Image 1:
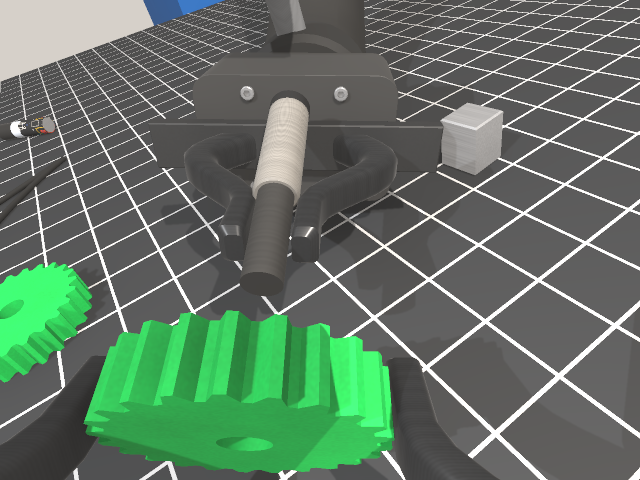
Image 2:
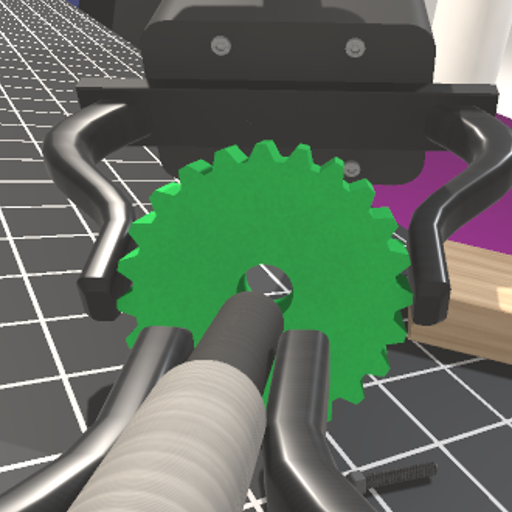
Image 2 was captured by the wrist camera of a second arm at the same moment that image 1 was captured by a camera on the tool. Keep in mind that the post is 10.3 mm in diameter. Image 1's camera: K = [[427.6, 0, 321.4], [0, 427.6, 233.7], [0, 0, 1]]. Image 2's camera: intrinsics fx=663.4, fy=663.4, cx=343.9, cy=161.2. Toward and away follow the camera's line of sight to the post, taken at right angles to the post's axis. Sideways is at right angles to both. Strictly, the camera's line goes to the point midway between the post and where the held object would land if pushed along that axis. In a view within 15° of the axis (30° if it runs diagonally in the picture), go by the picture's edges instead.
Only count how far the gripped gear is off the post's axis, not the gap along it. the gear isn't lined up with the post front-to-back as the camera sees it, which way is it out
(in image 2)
back, away from the camera
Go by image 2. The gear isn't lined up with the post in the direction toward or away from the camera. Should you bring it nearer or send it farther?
Nearer
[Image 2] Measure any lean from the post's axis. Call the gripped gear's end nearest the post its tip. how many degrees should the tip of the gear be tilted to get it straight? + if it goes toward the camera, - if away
-2°
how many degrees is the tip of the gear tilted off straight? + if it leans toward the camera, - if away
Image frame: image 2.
+2°
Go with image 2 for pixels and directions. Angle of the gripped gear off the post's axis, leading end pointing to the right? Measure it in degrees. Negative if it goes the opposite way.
+1
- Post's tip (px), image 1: (261, 284)
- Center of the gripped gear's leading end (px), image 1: (252, 376)
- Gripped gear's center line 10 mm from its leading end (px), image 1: (246, 428)
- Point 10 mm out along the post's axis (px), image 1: (255, 323)
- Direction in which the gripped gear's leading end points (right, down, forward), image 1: [0.01, -0.78, 0.63]
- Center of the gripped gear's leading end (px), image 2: (265, 292)
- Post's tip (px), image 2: (250, 323)
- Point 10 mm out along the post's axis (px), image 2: (260, 302)
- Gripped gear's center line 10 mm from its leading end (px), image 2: (270, 278)
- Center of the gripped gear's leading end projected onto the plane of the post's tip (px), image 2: (245, 333)
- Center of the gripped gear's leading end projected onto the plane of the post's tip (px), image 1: (266, 288)
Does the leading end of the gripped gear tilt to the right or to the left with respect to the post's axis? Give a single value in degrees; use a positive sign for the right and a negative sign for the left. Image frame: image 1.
-2
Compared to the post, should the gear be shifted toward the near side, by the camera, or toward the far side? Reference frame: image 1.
Toward the near side, 1 mm.
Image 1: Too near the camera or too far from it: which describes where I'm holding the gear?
Too far from it.
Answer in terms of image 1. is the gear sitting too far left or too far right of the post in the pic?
too far right
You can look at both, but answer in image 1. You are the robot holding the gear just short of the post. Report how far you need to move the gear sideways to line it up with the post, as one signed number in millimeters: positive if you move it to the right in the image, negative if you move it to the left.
-1 mm
